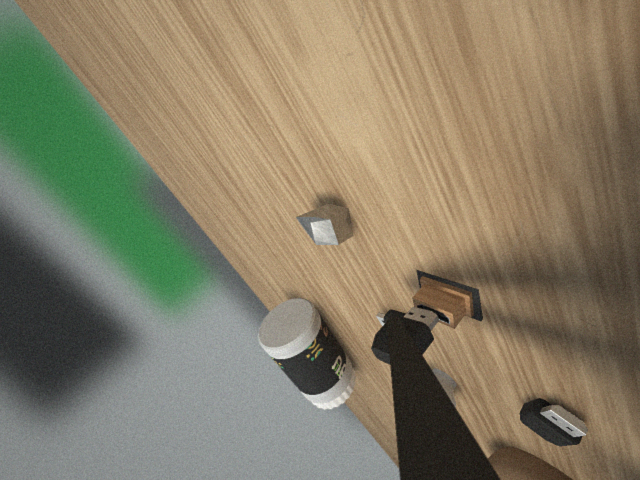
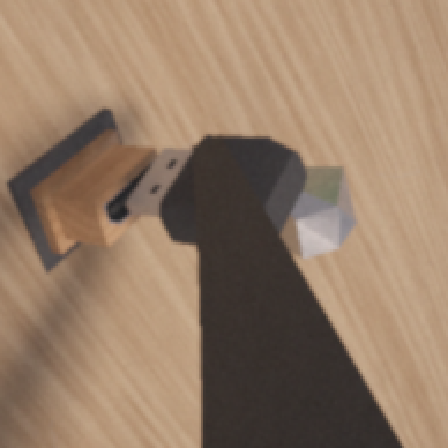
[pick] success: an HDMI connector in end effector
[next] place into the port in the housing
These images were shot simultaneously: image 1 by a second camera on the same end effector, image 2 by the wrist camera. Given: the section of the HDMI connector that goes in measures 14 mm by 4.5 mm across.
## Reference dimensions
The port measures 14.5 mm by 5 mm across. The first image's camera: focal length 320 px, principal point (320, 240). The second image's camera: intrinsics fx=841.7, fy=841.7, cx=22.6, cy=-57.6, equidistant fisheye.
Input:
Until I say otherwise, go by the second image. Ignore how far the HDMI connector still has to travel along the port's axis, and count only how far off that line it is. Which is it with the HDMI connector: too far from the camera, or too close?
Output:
Too far from the camera, 2.6 mm.
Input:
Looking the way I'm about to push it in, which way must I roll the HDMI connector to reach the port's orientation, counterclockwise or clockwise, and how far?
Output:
Clockwise, 14°.
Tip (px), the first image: (423, 312)
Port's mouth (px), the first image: (432, 312)
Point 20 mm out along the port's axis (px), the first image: (406, 346)
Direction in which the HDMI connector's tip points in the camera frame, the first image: [0.69, -0.55, 0.46]
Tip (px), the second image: (148, 183)
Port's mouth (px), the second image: (132, 196)
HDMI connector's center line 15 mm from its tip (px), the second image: (220, 190)
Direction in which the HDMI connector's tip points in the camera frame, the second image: [-0.69, 0.10, 0.71]
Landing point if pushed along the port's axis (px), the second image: (143, 183)
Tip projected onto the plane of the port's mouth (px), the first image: (425, 310)
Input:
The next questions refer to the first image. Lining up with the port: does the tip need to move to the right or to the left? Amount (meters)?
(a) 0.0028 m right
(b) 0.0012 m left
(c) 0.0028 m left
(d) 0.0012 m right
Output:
a
